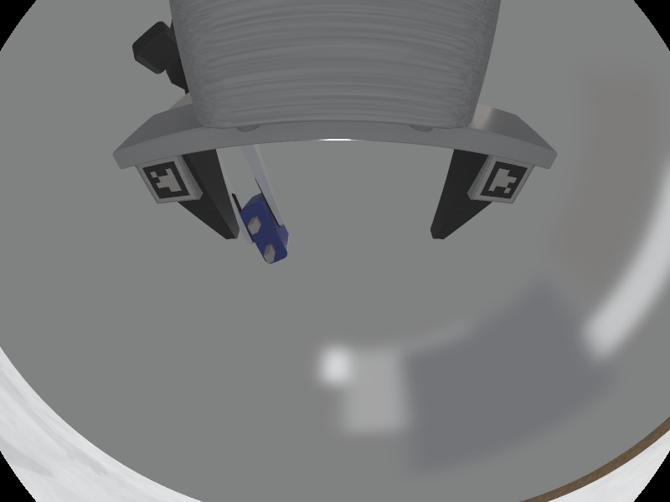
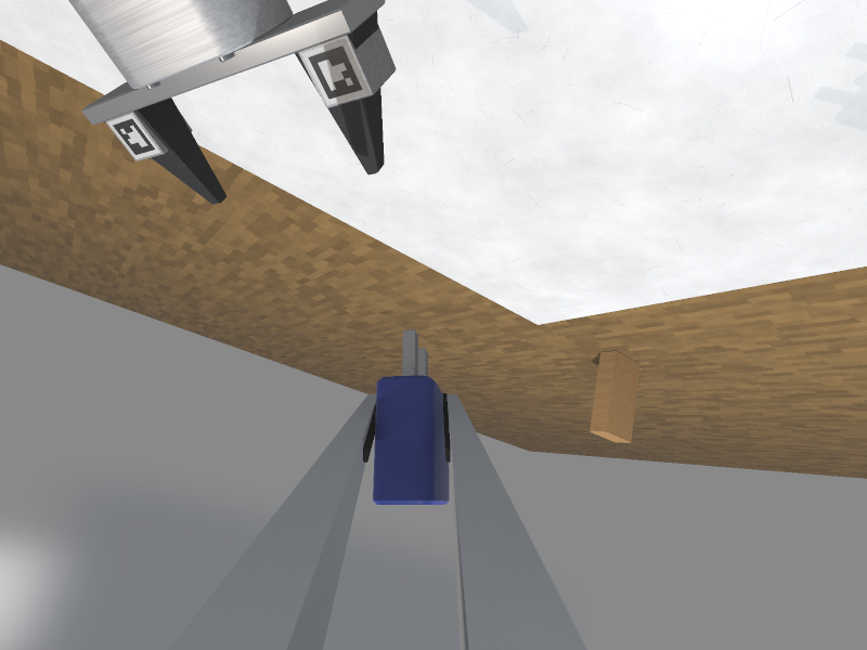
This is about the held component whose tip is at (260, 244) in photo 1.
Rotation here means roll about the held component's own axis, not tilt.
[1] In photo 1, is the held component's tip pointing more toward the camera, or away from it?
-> Toward
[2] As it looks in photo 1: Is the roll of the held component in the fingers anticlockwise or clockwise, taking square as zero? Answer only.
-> Clockwise
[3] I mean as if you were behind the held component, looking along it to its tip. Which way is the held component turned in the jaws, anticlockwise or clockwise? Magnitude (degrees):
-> Anticlockwise, 8°
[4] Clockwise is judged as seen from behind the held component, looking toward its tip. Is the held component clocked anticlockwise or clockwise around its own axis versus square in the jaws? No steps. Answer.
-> Anticlockwise
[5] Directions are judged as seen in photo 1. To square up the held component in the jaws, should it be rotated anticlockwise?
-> Yes
